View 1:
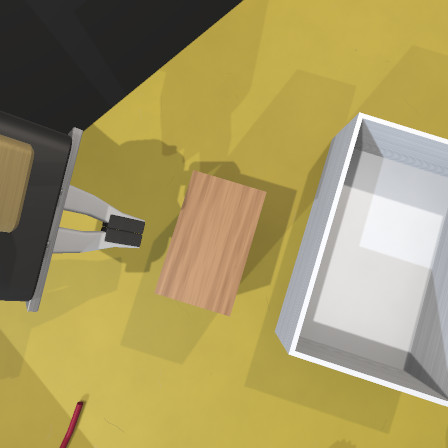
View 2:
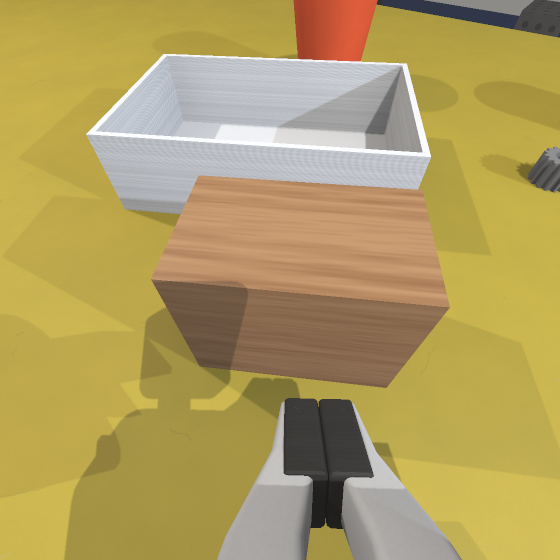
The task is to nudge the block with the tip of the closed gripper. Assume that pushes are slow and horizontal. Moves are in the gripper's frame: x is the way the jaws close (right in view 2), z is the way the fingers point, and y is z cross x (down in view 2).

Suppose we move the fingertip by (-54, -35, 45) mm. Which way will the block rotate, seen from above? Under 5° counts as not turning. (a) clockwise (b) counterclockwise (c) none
a

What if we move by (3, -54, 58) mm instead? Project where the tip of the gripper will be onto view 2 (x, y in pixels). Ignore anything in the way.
(317, 231)

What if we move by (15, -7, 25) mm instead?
(352, 362)

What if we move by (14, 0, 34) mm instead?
(342, 365)

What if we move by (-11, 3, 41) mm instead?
(283, 362)
